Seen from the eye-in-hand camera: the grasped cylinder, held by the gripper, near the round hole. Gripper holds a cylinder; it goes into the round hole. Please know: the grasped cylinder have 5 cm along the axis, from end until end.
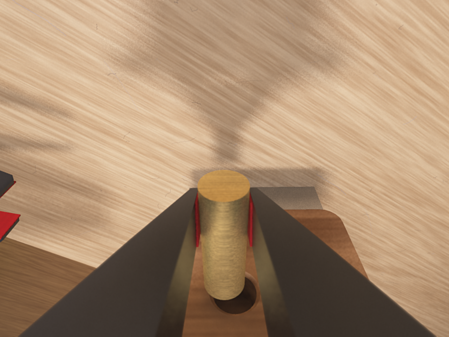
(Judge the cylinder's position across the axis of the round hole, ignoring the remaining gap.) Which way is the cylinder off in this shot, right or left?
It's off to the left.

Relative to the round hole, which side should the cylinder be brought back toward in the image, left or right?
Right
